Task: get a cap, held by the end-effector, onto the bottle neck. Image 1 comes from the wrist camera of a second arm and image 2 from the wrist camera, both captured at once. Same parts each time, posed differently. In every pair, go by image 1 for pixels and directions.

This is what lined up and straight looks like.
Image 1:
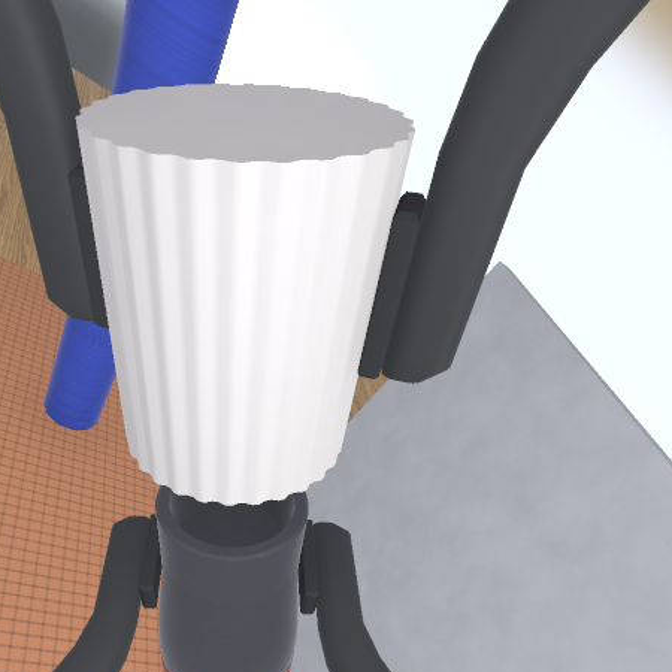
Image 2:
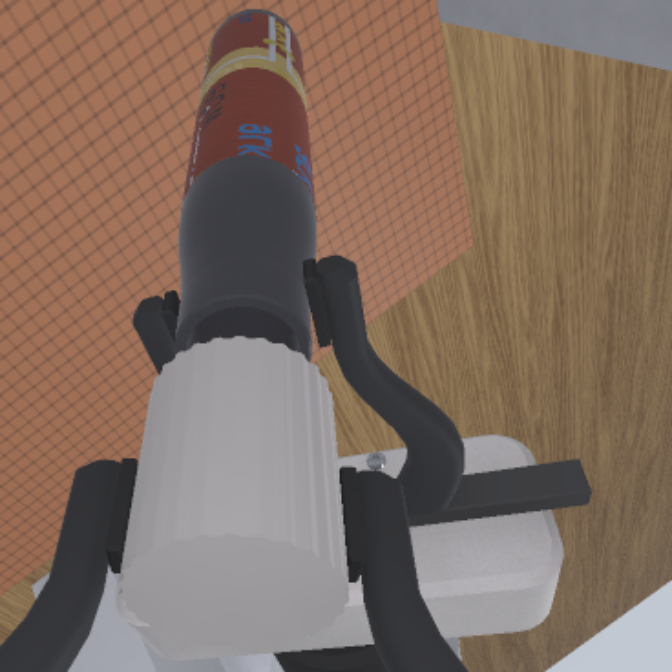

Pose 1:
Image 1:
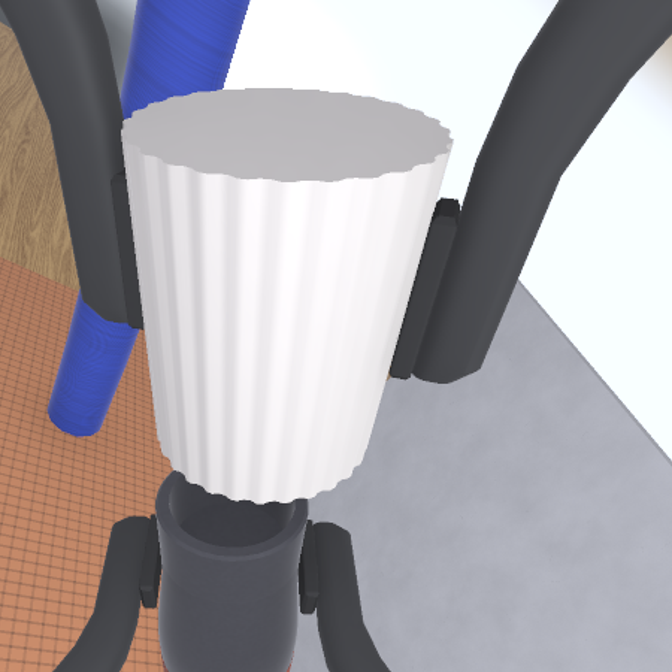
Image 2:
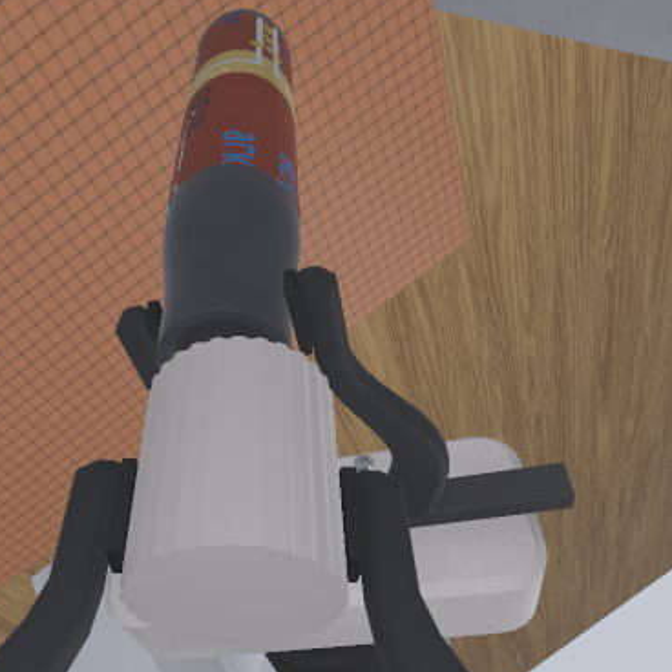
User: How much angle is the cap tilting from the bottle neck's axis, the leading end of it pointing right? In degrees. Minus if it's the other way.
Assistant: 0

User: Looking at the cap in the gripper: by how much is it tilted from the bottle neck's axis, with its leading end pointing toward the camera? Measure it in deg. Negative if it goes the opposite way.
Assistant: -2

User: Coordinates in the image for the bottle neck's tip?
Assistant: (232, 499)

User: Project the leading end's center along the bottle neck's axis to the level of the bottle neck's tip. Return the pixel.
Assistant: (256, 492)

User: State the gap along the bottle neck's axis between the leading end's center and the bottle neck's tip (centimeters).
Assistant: 1.17

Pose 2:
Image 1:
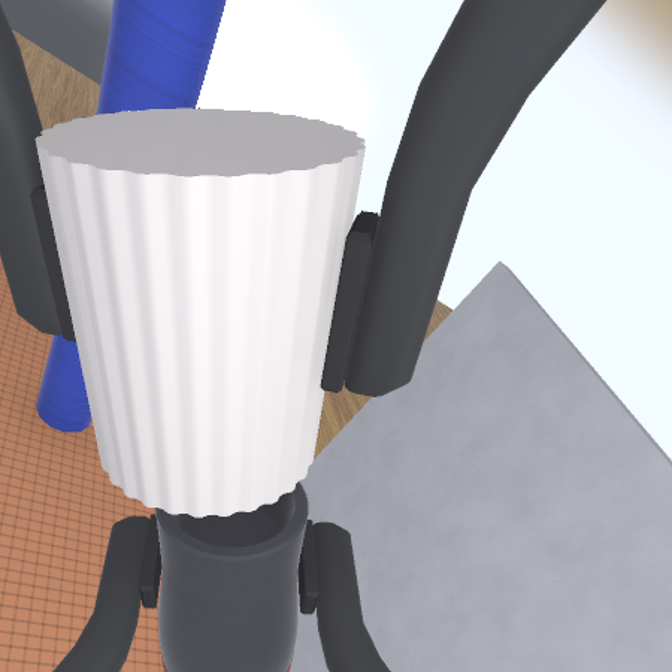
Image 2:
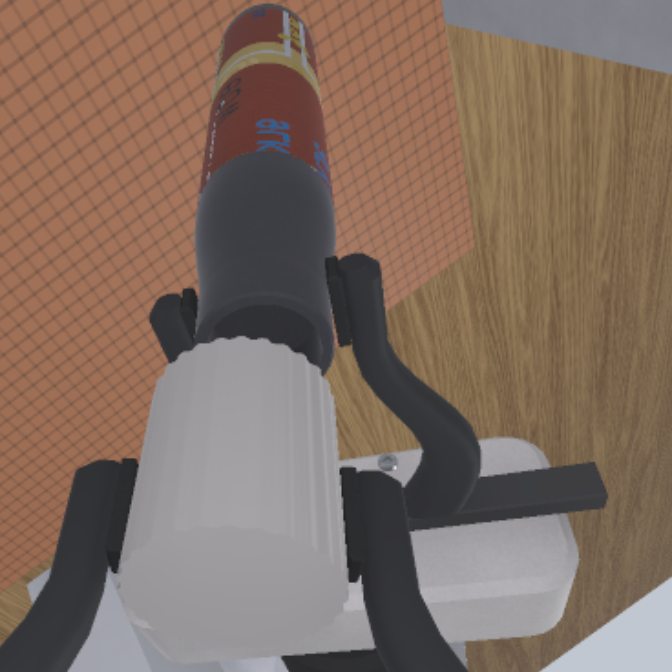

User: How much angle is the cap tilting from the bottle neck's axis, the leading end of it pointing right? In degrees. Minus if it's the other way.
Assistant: 0

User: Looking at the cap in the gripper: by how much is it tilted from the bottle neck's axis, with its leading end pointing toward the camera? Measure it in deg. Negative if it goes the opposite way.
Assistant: 2

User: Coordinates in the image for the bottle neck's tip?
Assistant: (232, 499)

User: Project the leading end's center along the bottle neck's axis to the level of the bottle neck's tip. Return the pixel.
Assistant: (208, 503)

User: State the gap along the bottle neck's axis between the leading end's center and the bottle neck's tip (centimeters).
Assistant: 1.10

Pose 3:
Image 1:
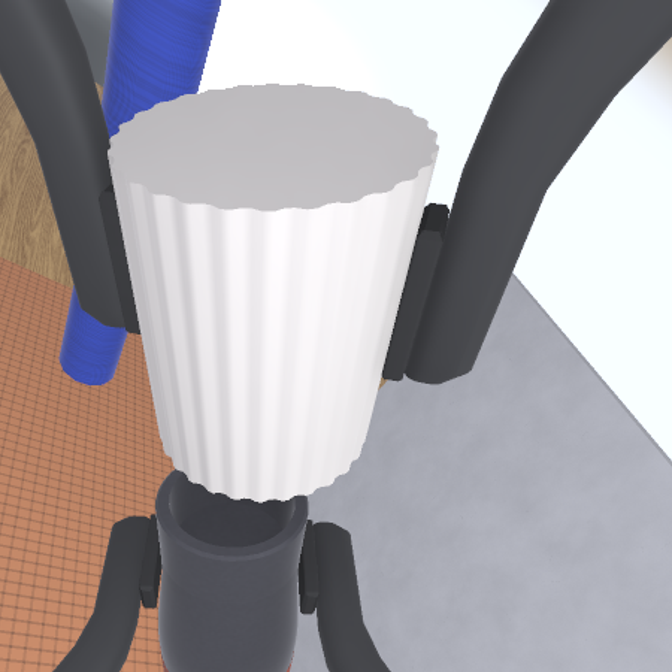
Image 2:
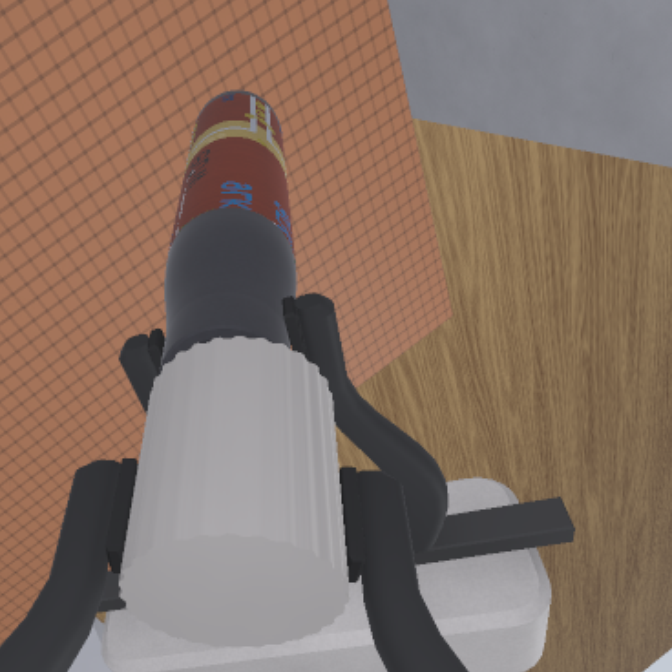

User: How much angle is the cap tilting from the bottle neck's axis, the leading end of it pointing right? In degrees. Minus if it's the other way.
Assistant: 2

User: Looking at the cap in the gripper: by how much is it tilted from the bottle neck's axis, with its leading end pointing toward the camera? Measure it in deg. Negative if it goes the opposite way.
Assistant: -6

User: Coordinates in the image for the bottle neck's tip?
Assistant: (232, 499)

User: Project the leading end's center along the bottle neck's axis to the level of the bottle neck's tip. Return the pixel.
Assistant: (256, 484)

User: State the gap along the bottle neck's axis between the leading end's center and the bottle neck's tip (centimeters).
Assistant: 1.13
